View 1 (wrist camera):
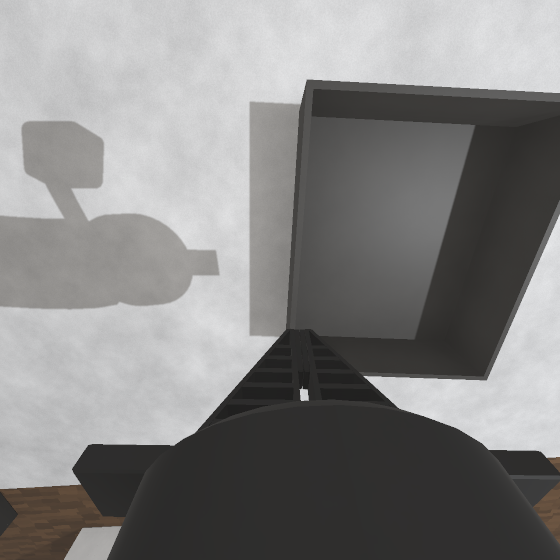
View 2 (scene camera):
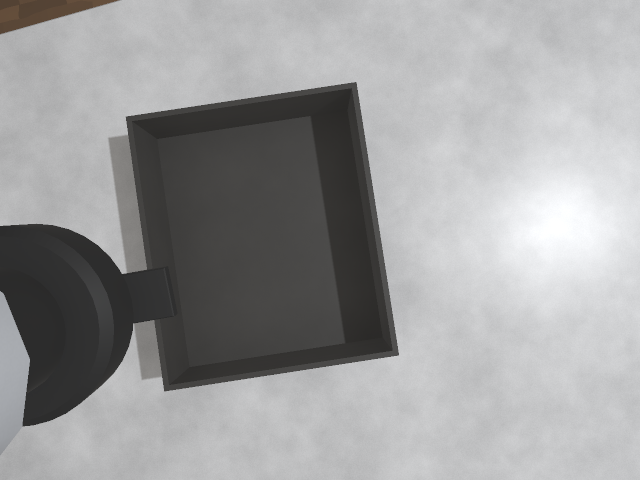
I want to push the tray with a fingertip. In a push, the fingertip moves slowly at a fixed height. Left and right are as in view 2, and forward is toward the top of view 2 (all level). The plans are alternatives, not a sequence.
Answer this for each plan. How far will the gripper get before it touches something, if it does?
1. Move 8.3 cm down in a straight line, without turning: About 6.4 cm
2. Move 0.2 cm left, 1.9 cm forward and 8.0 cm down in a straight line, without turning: About 6.6 cm
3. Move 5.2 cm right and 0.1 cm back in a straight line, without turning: All the way
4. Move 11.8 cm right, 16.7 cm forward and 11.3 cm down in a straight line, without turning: About 17.8 cm
